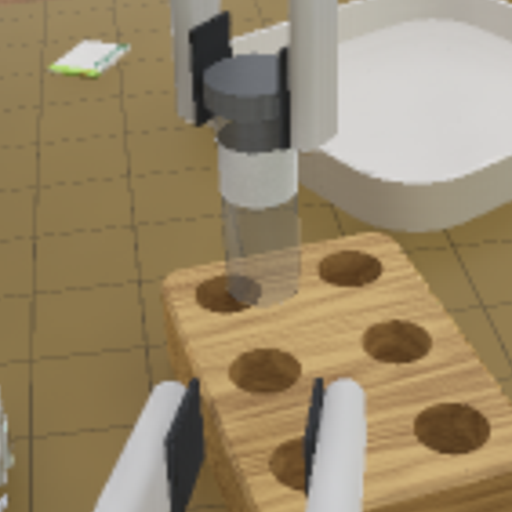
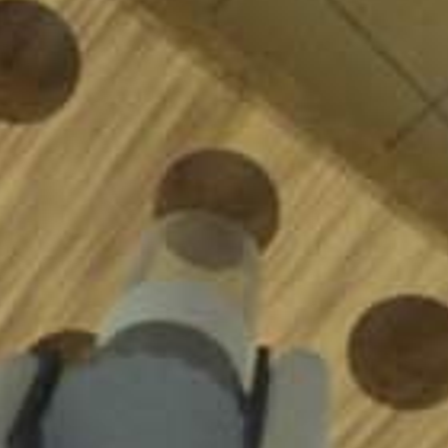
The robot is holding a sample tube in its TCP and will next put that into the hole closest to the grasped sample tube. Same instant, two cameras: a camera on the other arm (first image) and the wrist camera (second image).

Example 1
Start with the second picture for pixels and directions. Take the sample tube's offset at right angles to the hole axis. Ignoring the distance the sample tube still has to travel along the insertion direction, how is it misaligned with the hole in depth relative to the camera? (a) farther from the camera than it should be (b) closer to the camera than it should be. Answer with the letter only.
a
